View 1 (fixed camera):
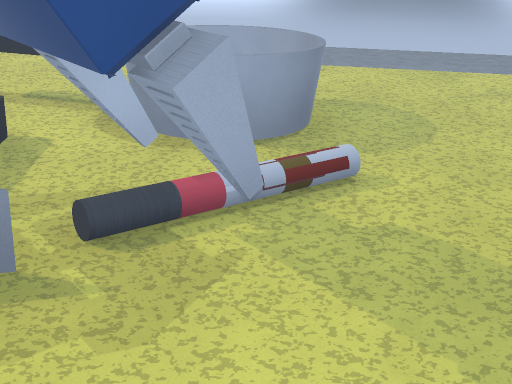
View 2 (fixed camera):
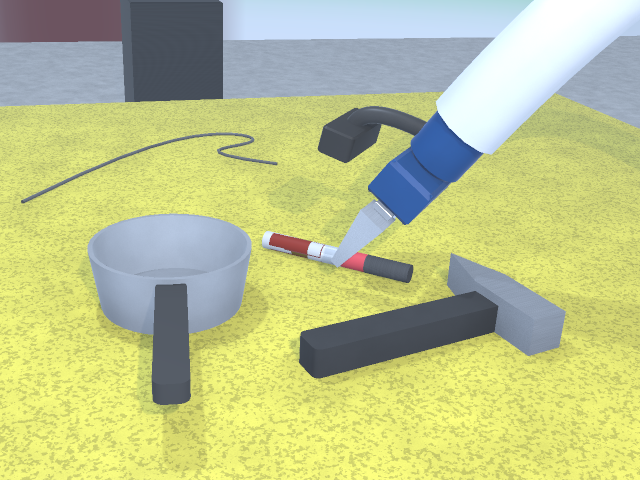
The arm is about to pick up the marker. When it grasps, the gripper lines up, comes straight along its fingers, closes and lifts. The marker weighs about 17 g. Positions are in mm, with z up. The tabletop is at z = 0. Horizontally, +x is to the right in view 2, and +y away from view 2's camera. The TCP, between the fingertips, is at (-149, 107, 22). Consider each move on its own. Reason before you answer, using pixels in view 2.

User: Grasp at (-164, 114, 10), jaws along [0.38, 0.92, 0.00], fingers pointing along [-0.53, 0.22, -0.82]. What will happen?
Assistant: Open fingertips: (319, 270) and (350, 239)
Their height above the table: 10 mm
Way in: clear.
The fingers overlap it by 10 mm from their tips.
Width at the pads: 15 mm
Once gripped, the pads press on it about 5° from head-on.
Weight: about 17 g
Center of mass: (335, 256)
The pads can hold that.
Answer: It's held firmly, and lifts cleanly.

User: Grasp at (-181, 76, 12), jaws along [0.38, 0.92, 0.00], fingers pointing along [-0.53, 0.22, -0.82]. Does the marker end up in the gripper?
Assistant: Open fingertips: (298, 288) and (332, 254)
Their height above the table: 12 mm
Way in: a finger hits the marker at (342, 249).
Answer: No.

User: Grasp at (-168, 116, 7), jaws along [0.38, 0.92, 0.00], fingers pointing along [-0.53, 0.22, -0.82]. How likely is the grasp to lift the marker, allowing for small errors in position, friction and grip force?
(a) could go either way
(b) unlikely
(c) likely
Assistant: Open fingertips: (314, 272) and (346, 241)
Their height above the table: 7 mm
Way in: clear.
The fingers overlap it by 13 mm from their tips.
Width at the pads: 15 mm
Once gripped, the pads press on it head-on.
Weight: about 17 g
Center of mass: (335, 256)
The pads can hold that.
Answer: c

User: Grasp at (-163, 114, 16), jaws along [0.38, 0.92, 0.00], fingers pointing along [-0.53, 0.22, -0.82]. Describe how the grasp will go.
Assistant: Open fingertips: (320, 264) and (351, 233)
Their height above the table: 16 mm
Way in: clear.
The fingers overlap it by 3 mm from their tips.
They meet a corner or a slope.
That's too steep for friction to hold.
Answer: It slips out of the fingers as they lift.
